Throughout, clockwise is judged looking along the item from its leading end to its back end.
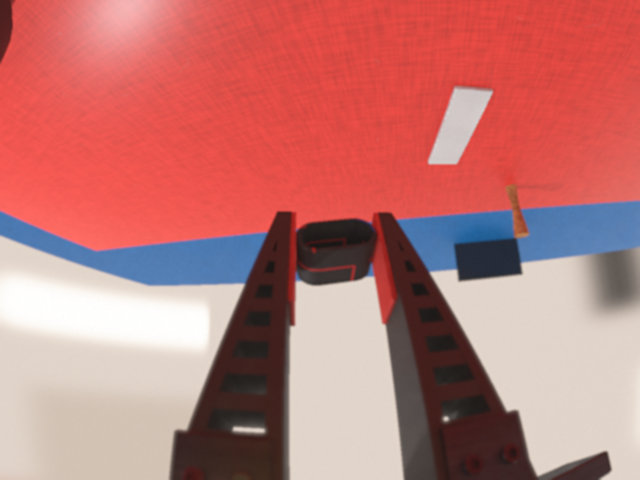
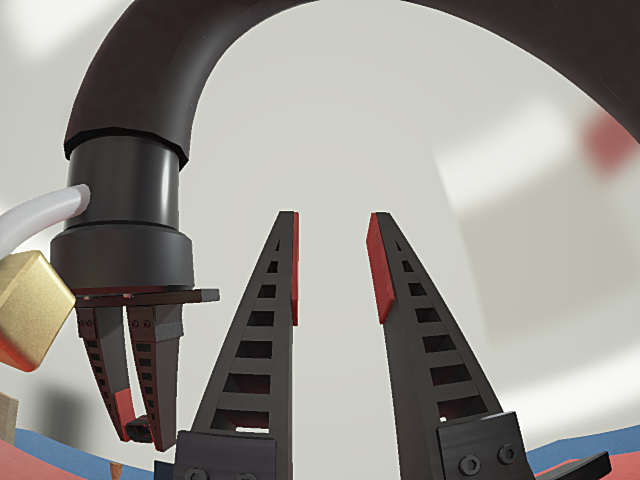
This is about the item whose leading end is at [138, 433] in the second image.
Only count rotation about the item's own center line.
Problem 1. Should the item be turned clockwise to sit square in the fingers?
yes
